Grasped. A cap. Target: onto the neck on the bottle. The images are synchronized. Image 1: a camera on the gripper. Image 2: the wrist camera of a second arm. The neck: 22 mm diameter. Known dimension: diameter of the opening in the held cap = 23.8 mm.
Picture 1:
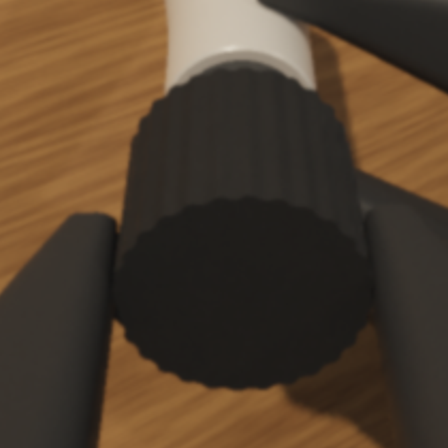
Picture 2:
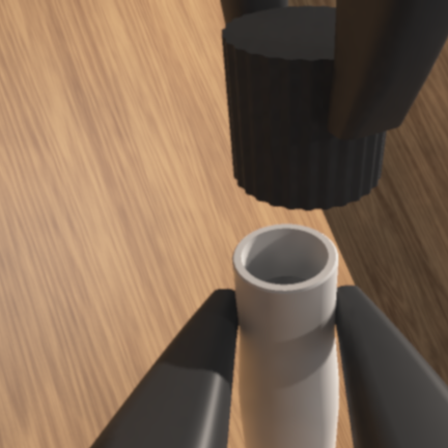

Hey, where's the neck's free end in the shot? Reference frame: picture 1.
(241, 114)
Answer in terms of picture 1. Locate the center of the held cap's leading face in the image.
(240, 162)
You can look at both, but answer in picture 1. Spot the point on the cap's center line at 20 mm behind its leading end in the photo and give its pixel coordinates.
(242, 269)
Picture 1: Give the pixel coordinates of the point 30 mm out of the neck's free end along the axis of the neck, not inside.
(244, 254)
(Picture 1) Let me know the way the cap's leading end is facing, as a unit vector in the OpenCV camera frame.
[-0.03, -0.56, 0.83]
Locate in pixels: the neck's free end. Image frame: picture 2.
(284, 254)
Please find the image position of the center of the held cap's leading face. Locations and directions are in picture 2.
(306, 168)
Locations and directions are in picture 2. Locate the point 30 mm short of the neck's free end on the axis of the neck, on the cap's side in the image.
(281, 119)
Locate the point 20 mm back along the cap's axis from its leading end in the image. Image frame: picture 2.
(308, 60)
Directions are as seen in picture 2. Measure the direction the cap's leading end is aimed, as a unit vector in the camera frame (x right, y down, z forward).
[0.01, 0.77, 0.64]
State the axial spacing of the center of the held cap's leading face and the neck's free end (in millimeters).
18.7 mm
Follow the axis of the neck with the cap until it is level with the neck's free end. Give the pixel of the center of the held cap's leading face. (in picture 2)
(306, 245)
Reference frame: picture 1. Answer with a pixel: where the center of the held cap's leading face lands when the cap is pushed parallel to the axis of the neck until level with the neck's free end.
(238, 83)
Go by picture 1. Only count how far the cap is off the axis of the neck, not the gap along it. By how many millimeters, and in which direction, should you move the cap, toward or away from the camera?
5.2 mm away from the camera
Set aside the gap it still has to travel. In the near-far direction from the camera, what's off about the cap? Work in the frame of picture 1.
It's too near the camera.
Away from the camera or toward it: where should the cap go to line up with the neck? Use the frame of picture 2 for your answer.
Toward it
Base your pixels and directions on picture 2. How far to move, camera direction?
2.8 mm toward the camera.
